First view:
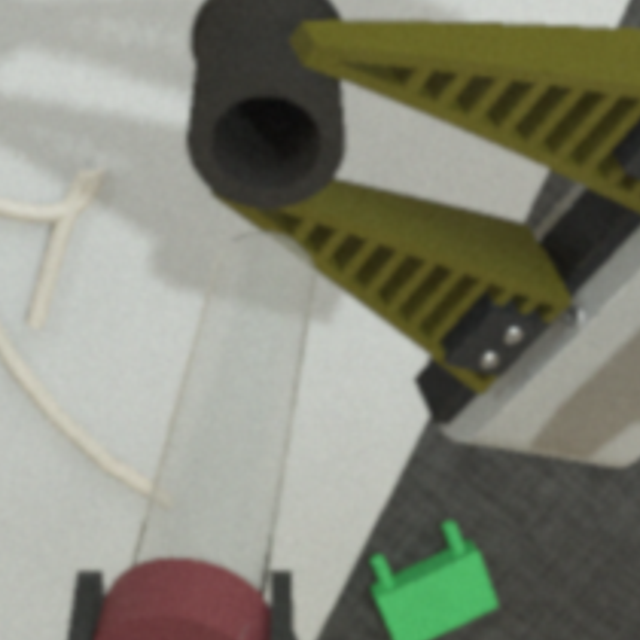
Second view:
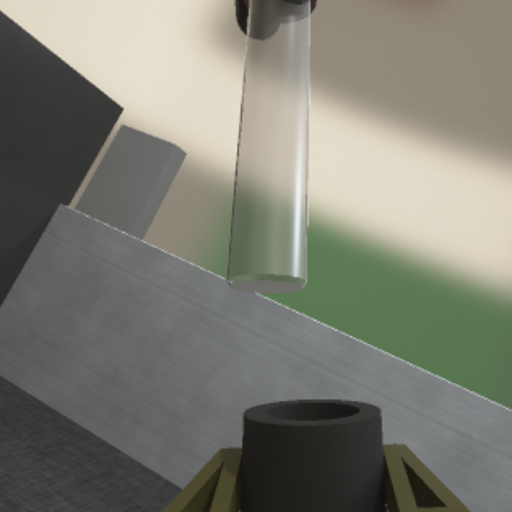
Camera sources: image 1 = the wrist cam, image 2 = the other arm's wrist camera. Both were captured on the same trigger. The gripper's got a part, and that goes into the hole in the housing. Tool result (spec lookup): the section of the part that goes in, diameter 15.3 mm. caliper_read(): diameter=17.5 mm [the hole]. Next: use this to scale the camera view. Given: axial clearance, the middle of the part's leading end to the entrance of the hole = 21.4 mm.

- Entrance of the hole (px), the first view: [266, 143]
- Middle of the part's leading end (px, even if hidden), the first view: [265, 272]
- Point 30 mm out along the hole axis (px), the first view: [263, 253]
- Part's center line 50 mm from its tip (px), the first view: [215, 495]
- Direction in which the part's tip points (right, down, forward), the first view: [0.15, -0.72, 0.68]
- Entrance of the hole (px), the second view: [312, 410]
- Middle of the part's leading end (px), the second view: [266, 287]
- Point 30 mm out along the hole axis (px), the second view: [310, 243]
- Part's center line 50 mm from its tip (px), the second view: [277, 65]
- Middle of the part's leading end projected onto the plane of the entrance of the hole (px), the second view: [264, 417]
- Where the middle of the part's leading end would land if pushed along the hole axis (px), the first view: [266, 194]

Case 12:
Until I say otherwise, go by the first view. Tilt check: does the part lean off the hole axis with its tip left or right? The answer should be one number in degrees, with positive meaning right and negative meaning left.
6

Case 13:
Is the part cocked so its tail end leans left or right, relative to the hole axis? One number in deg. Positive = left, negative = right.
6

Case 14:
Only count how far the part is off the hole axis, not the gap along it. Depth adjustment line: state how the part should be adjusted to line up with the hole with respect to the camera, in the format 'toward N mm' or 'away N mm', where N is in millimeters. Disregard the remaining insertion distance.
toward 9.7 mm

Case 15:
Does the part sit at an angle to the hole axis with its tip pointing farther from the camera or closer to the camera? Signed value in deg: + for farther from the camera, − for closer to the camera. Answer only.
5

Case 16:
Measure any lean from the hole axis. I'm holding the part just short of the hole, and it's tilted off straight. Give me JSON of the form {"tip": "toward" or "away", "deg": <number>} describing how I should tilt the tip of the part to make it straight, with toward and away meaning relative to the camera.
{"tip": "toward", "deg": 5}

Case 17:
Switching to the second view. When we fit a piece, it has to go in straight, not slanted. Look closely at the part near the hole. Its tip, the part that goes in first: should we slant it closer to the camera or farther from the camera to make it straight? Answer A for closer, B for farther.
B

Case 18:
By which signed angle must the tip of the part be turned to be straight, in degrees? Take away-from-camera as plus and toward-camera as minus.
+8°
